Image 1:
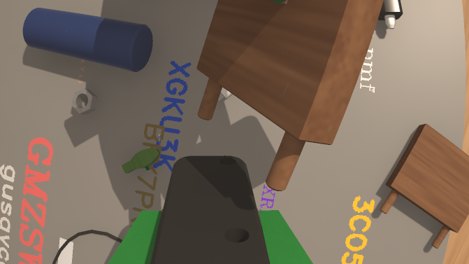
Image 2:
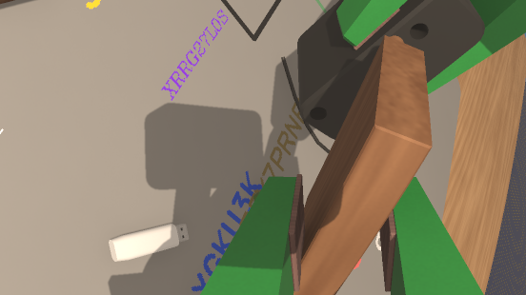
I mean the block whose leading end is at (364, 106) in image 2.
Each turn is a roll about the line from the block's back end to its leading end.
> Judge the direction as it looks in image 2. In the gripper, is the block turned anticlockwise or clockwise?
Clockwise
